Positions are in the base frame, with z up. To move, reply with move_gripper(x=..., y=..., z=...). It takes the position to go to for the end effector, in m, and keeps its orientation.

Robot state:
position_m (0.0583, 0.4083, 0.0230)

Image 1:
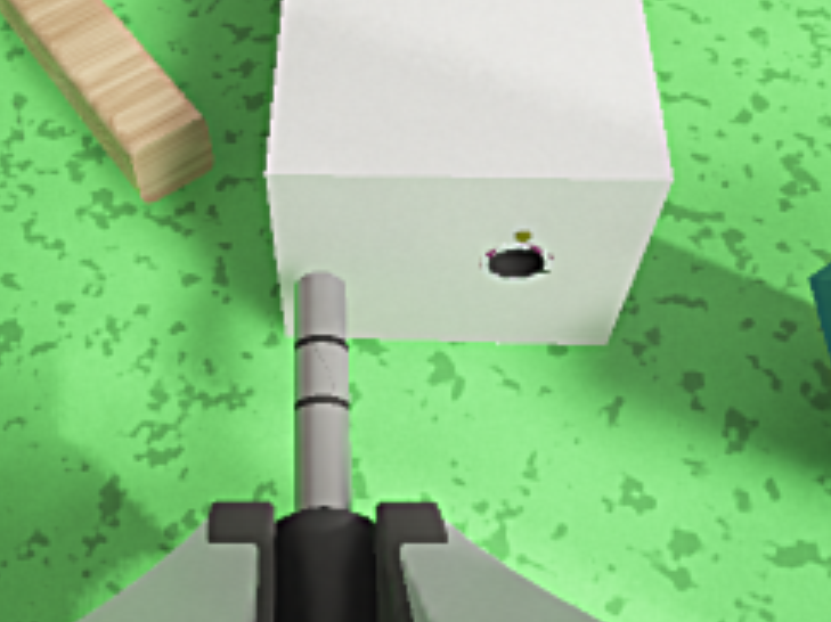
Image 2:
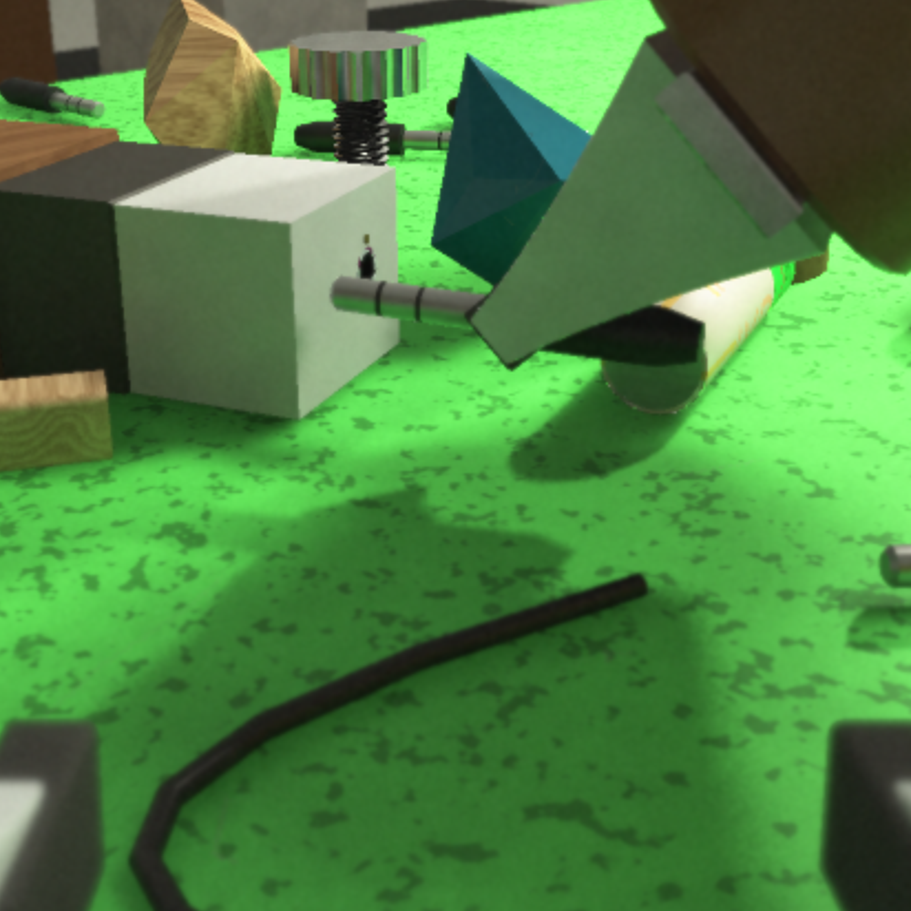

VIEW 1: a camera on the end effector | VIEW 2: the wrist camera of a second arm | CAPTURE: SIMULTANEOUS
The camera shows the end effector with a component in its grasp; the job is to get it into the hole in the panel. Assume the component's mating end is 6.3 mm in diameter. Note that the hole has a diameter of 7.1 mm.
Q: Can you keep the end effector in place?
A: move_gripper(x=0.0583, y=0.4083, z=0.0230)
